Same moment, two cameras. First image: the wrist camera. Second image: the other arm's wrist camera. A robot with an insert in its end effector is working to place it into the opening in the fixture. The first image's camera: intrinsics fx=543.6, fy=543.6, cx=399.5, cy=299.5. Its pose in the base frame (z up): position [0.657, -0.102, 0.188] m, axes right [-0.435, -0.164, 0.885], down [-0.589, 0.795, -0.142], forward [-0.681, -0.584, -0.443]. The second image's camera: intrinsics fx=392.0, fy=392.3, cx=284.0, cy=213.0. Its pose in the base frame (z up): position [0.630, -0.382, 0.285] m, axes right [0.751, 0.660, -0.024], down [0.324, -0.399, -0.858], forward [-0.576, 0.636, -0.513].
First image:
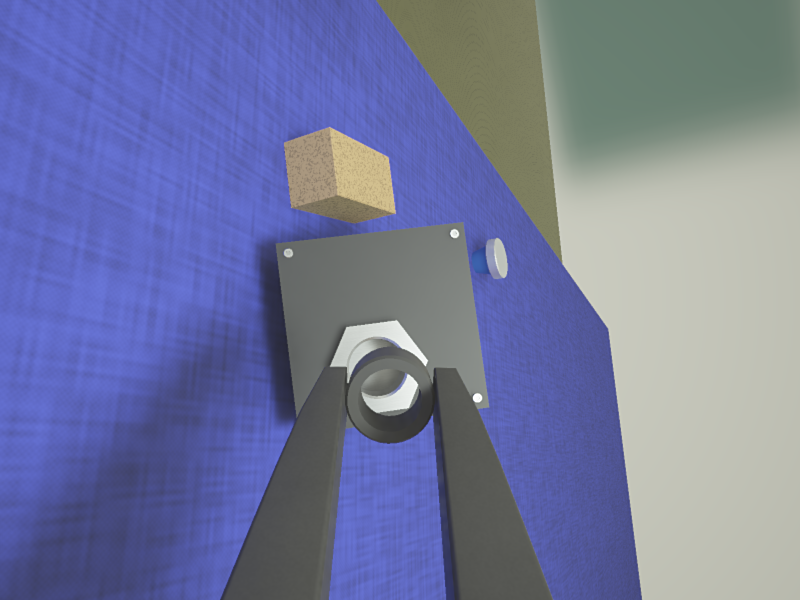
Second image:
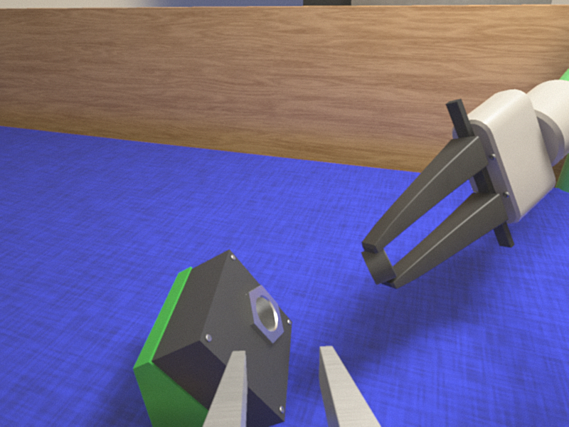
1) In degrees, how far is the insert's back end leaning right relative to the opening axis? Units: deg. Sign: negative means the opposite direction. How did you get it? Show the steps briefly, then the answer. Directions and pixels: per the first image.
Leading end at (390, 387)
10 mm back along its center line: (390, 395)
If it were straight, that would be at (392, 390)
The difference has a component of 2.6 px left
At about 3.39 px/mm, that's 2.6 / 3.39 = 0.8 mm
Its back end leans asin(0.8 / 10) = 5° that way, so its leading end points right
=> -5

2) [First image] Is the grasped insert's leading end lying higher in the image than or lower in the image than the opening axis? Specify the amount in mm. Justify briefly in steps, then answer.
Leading end at (390, 387), opening at (377, 367)
Gap along the axis ≈ 88.6 mm
Pushed straight in, it lands at (376, 370)
Its miss has a component of 2.5 px toward the bottom of the picture
Scale that way ≈ 2.12 px/mm
Offset = 2.5 / 2.12 = 1.2 mm
=> lower, 1.2 mm

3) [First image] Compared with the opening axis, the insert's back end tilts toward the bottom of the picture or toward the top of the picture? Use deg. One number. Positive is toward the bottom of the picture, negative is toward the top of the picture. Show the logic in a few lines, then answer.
Leading end at (390, 387)
10 mm back along its center line: (390, 395)
If it were straight, that would be at (392, 390)
The difference has a component of 5.1 px toward the bottom of the picture
At about 3.43 px/mm, that's 5.1 / 3.43 = 1.5 mm
Its back end leans asin(1.5 / 10) = 9° that way, so its leading end points toward the top of the picture
=> 9
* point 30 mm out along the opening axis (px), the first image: (381, 371)
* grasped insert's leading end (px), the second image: (368, 268)
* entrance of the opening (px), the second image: (267, 312)
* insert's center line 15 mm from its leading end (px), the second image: (388, 259)
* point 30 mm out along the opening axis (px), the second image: (299, 298)
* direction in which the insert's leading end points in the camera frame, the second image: [-0.88, 0.43, 0.18]
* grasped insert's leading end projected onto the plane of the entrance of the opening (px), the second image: (267, 312)

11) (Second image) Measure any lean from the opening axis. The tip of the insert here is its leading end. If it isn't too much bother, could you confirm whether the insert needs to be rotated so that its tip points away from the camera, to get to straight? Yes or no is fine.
Yes

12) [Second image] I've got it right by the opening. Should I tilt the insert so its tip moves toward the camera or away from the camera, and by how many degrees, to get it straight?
Tip away from the camera, 10°
